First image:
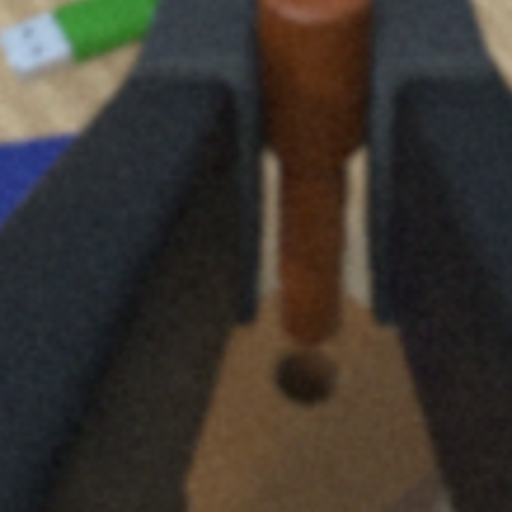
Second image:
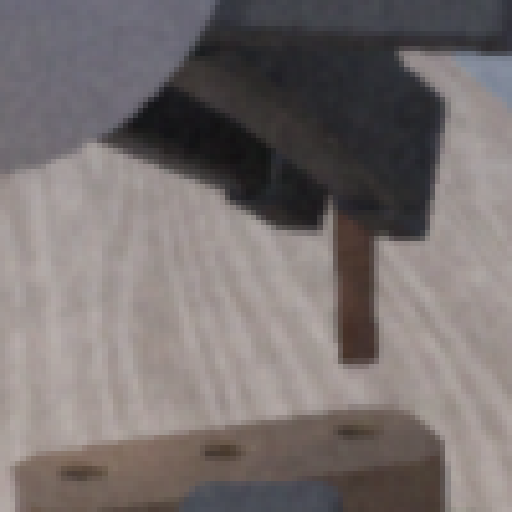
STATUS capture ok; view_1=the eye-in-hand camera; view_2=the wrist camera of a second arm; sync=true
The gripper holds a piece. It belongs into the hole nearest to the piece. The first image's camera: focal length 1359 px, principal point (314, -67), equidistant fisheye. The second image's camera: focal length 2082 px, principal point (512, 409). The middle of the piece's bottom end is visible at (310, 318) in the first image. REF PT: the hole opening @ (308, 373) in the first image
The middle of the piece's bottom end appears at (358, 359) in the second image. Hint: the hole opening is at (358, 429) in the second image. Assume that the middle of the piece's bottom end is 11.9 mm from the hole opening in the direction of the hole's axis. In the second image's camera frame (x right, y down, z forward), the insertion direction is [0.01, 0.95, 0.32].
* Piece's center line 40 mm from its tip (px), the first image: (314, 69)
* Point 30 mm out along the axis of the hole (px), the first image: (310, 222)
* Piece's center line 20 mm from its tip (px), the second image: (354, 238)
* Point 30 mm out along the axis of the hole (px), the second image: (352, 250)
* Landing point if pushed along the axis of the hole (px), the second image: (360, 429)
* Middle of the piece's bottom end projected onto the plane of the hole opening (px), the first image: (310, 371)
